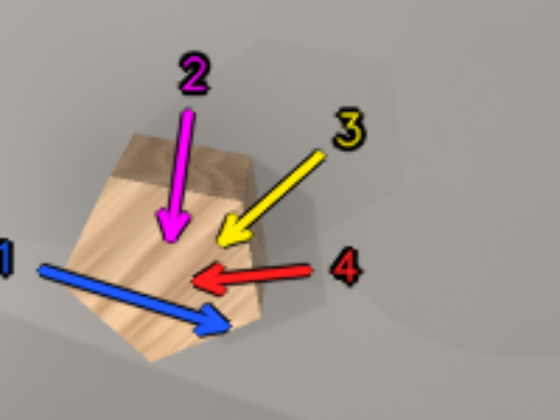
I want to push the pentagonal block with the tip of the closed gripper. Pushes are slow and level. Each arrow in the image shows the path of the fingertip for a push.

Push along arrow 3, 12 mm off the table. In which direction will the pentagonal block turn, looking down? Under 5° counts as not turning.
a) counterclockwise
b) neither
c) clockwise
c
